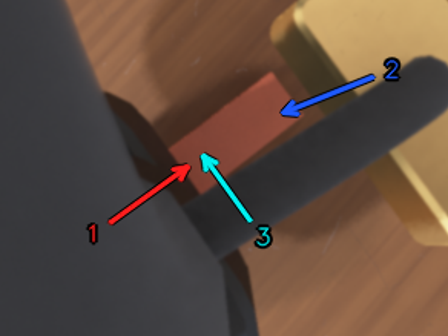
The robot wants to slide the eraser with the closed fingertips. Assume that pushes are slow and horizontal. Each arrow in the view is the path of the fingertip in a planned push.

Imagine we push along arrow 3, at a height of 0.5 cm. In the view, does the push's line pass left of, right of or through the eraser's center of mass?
Left of it

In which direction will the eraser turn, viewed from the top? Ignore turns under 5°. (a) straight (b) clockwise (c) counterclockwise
b
